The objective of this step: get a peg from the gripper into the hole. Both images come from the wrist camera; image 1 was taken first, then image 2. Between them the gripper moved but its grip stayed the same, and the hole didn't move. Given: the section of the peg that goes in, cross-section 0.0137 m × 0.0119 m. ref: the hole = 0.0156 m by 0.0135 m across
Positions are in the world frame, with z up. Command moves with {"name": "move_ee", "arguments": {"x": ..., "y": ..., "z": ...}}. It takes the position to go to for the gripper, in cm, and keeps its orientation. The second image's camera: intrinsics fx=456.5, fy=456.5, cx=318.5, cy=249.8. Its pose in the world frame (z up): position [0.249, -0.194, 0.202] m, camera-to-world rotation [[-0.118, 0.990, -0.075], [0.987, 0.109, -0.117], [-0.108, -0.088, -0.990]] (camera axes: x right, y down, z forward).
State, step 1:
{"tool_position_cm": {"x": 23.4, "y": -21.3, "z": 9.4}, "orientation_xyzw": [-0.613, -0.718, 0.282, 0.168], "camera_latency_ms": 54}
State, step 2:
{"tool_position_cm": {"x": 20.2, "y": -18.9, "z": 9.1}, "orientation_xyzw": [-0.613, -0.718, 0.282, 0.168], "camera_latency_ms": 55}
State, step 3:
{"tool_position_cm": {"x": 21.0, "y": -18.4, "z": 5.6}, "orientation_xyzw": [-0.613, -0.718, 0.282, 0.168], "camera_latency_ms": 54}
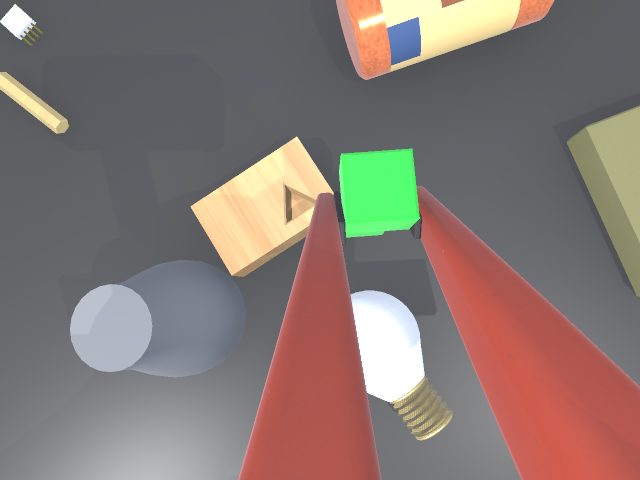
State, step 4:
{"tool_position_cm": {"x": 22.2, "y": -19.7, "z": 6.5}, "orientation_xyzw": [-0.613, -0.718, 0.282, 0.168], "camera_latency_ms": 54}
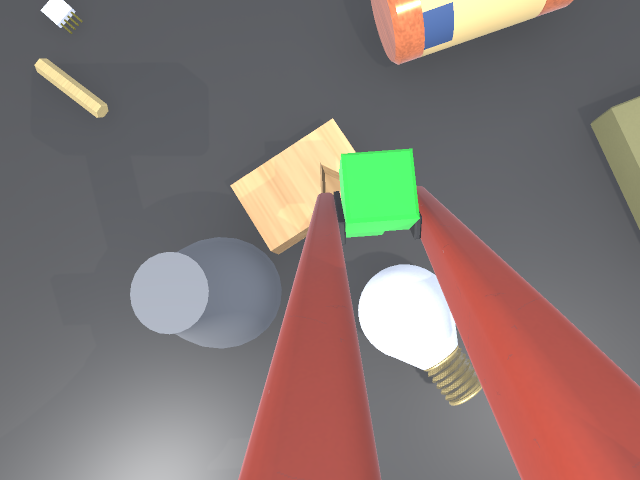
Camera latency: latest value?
54 ms
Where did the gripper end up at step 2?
{"x": 20.2, "y": -18.9, "z": 9.1}
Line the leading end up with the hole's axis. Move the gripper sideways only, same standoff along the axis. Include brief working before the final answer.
Now at {"x": 22.2, "y": -19.7, "z": 6.5}
Move by {"x": -2.0, "y": -1.5, "z": 0.0}
x: 22.2 - 2.0 = 20.2
y: -19.7 - 1.5 = -21.2
z: 6.5 + 0.0 = 6.5
So: {"name": "move_ee", "arguments": {"x": 20.2, "y": -21.2, "z": 6.5}}
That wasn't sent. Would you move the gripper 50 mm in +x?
{"name": "move_ee", "arguments": {"x": 27.2, "y": -19.7, "z": 6.5}}
